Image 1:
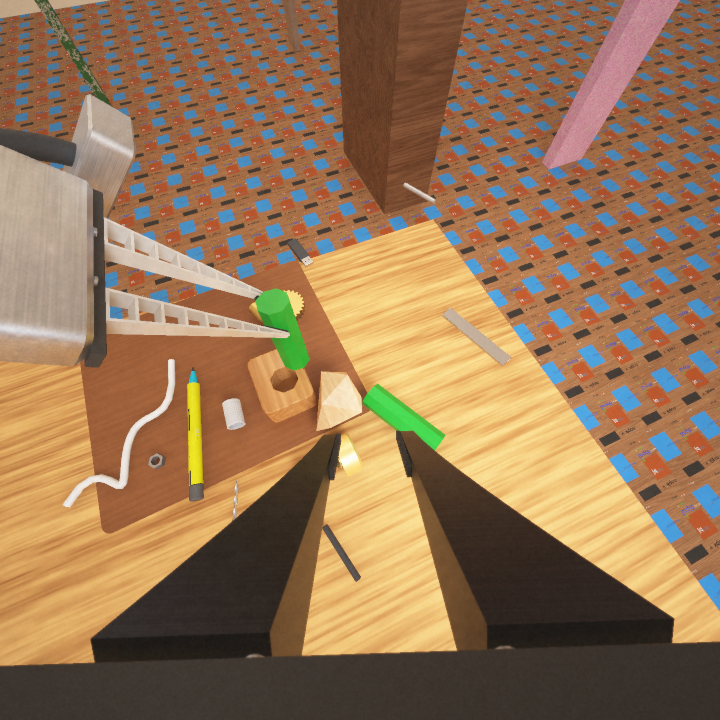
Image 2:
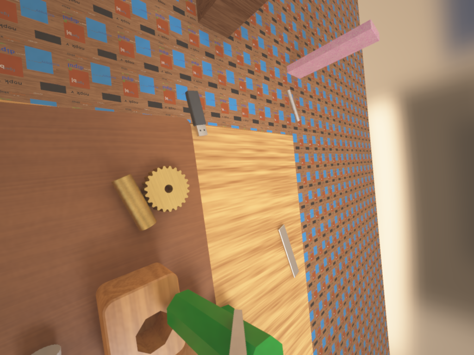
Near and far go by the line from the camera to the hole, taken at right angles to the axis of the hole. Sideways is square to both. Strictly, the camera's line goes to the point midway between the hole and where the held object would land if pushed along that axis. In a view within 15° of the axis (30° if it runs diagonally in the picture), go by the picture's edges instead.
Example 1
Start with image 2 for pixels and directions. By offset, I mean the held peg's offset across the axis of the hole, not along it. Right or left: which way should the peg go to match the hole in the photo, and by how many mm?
Left, 22 mm
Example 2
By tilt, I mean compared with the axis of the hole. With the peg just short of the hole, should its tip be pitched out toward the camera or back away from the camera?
Out toward the camera
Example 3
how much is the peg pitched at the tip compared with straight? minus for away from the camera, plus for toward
-6°
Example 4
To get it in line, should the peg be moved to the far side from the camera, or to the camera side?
To the far side from the camera, 2 mm.
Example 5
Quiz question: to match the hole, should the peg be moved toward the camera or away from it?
Away from it
